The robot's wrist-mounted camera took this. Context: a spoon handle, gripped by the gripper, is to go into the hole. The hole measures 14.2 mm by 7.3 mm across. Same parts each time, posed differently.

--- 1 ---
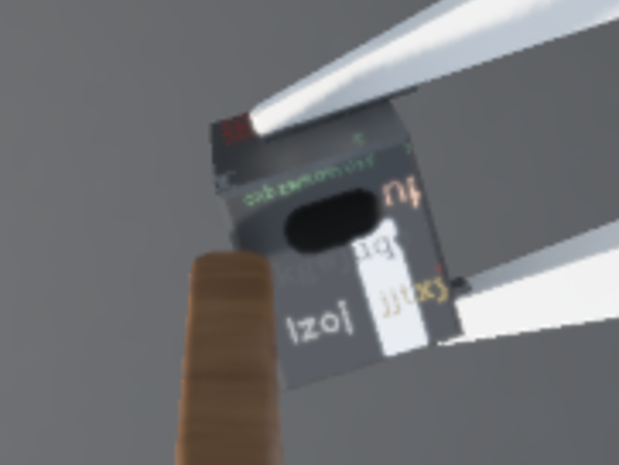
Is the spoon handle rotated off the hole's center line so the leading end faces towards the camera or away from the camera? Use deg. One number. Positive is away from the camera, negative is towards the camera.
-2
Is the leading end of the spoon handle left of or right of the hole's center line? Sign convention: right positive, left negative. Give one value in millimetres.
-14.9

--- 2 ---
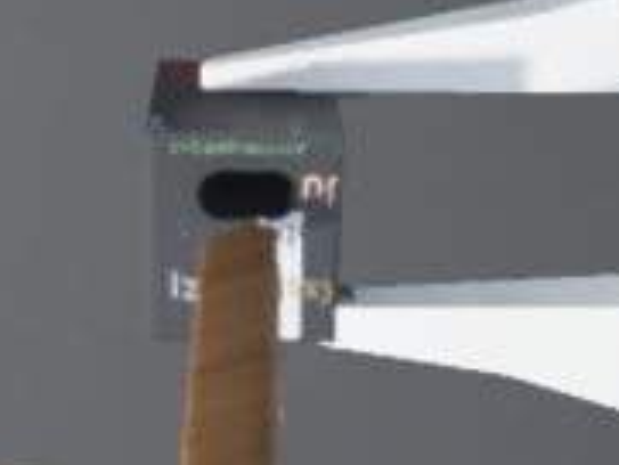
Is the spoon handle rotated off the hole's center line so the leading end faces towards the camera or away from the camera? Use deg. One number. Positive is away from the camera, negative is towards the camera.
-2
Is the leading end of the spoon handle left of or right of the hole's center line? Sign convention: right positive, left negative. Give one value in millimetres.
-1.1

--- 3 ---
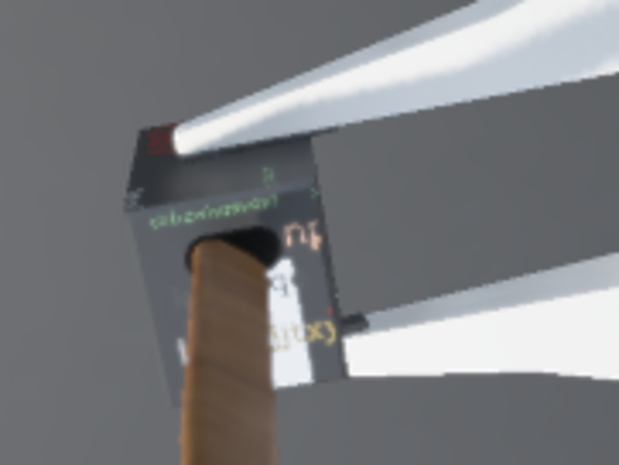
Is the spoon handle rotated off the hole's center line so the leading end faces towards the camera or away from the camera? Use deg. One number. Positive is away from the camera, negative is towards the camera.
0
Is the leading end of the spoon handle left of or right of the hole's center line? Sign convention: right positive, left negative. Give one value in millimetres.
-0.3

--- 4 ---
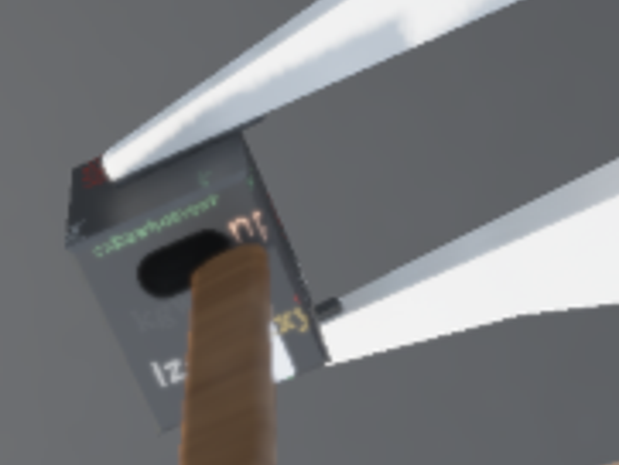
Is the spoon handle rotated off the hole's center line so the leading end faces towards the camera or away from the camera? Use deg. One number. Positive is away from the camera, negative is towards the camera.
-1
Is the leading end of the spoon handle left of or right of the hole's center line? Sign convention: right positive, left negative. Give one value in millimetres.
6.3

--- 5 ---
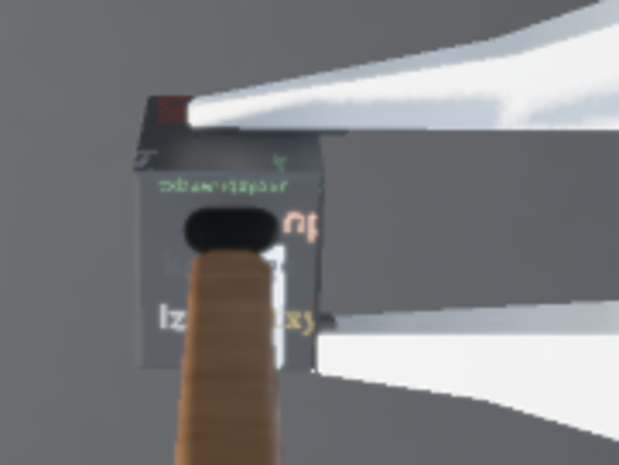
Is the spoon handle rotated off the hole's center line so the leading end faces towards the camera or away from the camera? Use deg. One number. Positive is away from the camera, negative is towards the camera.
0
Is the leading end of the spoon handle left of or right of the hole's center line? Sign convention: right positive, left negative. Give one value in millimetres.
0.0

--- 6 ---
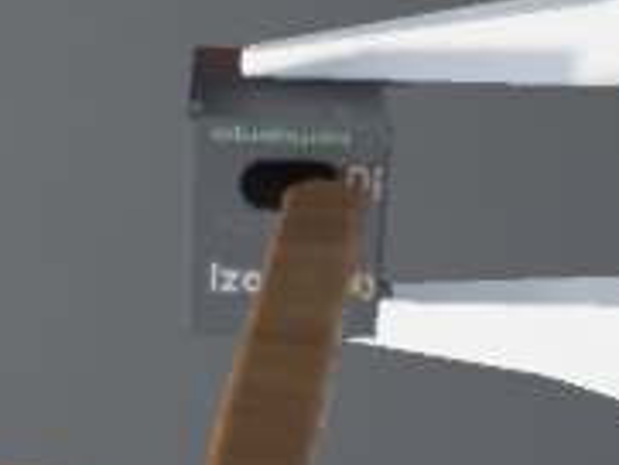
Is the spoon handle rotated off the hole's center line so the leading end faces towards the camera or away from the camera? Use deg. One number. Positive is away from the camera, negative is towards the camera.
-6
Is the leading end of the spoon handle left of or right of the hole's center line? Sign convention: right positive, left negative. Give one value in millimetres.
5.1

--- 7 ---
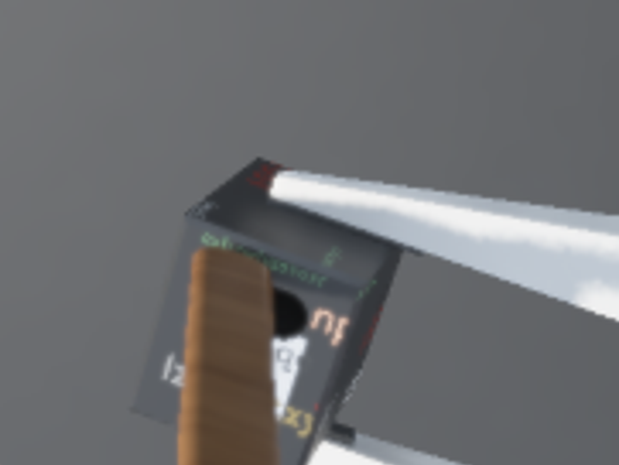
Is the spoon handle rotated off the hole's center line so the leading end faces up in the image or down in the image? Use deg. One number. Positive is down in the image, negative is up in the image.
-5
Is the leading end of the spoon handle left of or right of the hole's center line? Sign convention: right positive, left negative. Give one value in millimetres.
-3.8

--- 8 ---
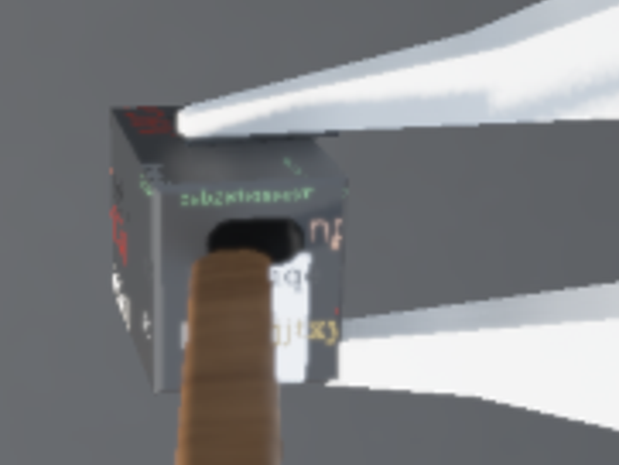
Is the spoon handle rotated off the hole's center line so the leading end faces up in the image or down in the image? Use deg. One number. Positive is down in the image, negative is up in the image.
0
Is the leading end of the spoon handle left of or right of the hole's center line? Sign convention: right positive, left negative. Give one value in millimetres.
-3.9
